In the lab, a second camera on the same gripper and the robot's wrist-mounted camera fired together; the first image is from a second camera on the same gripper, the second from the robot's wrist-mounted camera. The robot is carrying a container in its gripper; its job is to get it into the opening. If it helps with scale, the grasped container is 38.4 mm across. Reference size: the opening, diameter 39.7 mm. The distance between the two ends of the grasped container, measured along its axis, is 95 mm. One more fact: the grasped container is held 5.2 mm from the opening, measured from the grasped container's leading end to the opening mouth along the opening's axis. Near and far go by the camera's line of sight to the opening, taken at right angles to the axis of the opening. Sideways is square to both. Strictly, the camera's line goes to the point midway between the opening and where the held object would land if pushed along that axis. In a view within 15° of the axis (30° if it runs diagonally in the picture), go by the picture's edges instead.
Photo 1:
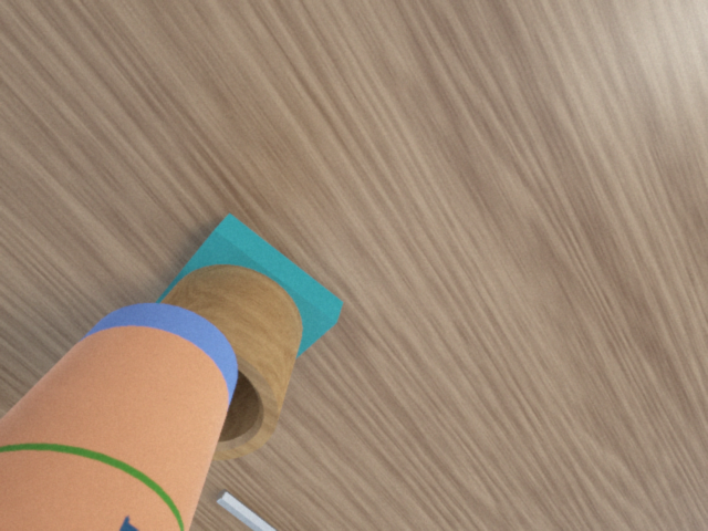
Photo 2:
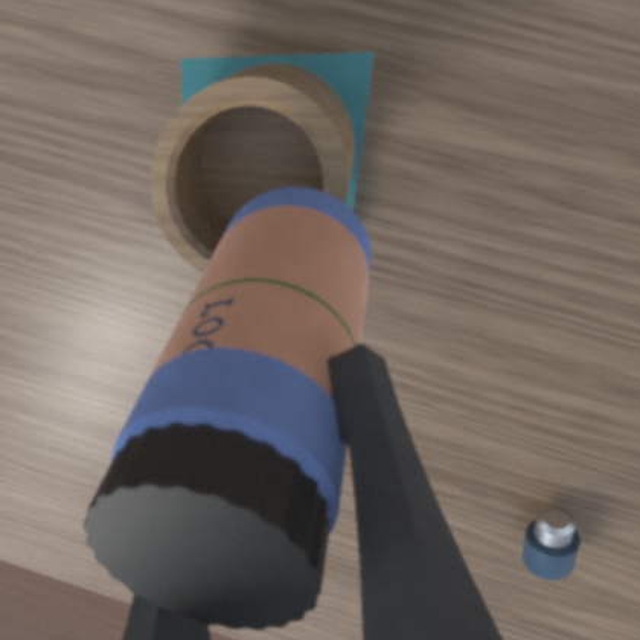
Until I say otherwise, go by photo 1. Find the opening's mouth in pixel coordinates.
(192, 403)

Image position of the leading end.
(165, 362)

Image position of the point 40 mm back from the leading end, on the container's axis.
(79, 504)

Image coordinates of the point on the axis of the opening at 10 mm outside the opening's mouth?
(177, 432)

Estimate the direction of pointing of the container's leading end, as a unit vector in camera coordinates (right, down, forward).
[-0.07, -0.38, 0.92]

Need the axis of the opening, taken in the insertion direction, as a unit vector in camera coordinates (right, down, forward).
[0.05, -0.47, 0.88]

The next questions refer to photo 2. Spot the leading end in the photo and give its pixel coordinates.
(294, 256)

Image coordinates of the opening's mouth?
(244, 191)

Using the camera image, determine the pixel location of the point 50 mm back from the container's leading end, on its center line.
(256, 376)

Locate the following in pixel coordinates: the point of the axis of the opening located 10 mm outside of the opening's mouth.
(237, 201)

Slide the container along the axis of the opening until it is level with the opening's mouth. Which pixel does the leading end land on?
(297, 249)

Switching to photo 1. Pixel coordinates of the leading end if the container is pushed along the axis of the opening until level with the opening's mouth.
(174, 349)

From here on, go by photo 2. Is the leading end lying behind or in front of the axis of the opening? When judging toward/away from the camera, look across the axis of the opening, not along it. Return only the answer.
Behind

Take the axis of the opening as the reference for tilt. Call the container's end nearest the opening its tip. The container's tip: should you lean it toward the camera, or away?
away
